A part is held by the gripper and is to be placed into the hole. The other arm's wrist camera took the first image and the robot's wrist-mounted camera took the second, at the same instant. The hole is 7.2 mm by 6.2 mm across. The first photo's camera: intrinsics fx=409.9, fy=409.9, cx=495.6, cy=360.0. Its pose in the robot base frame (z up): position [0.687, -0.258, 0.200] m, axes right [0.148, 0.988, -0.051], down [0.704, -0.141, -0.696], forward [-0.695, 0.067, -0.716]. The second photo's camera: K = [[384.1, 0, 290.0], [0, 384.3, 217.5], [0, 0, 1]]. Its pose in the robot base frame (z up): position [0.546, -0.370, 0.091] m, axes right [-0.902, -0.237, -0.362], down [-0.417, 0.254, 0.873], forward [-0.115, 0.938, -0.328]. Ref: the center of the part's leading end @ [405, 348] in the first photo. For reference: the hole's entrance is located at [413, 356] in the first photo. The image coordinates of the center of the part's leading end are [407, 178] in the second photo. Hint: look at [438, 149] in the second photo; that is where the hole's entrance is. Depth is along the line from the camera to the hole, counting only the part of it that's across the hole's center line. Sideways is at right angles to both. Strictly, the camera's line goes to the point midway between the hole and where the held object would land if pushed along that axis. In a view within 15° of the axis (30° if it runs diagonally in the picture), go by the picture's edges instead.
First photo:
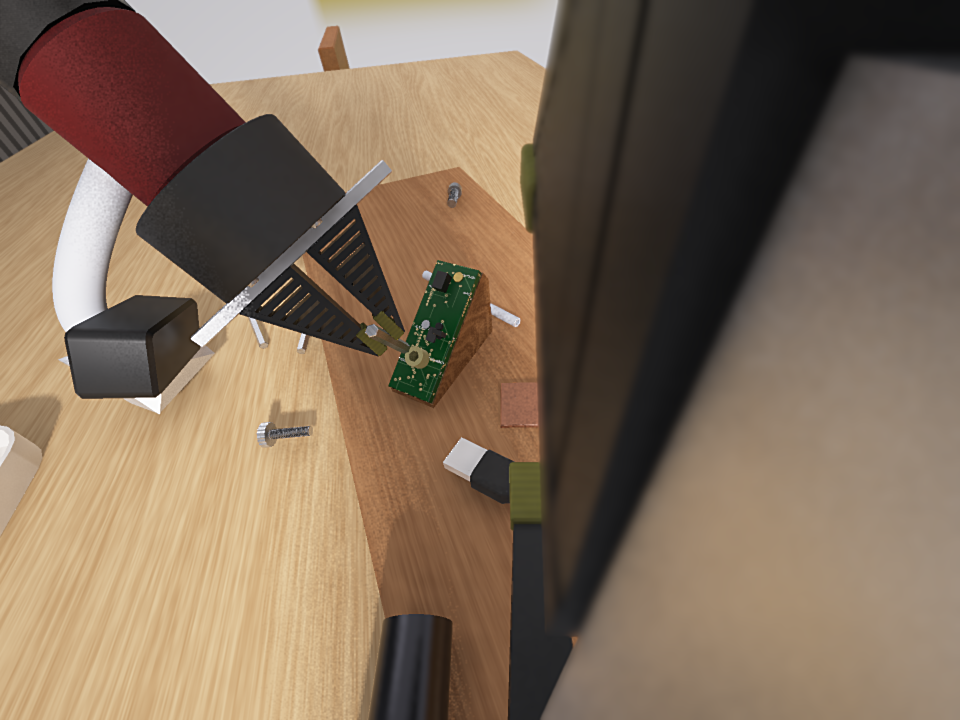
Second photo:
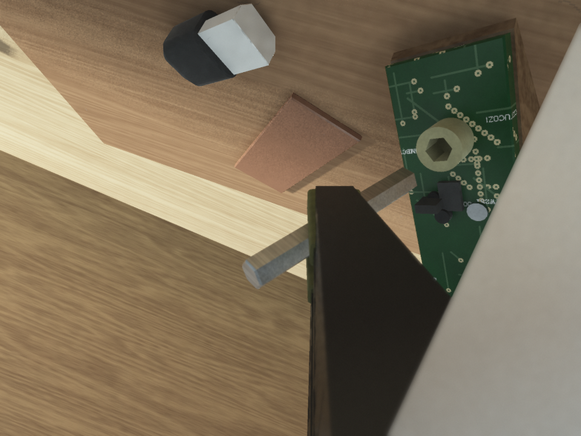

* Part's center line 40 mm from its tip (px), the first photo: [377, 333]
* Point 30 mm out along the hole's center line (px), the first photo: [385, 344]
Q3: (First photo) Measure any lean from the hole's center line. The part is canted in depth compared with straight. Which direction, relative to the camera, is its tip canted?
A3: Away from the camera
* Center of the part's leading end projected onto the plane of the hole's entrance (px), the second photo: [431, 158]
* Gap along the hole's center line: 15 mm
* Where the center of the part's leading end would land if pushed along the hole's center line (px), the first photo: [417, 353]
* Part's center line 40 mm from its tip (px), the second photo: [278, 258]
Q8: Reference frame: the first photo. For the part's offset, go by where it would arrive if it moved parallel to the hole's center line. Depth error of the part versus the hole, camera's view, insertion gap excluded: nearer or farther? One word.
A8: nearer
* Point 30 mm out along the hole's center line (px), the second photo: [382, 195]
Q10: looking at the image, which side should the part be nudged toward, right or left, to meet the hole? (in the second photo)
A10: right
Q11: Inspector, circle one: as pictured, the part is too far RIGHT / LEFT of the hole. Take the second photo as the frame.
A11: Left
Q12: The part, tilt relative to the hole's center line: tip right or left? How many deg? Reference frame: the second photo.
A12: Right, 11 degrees
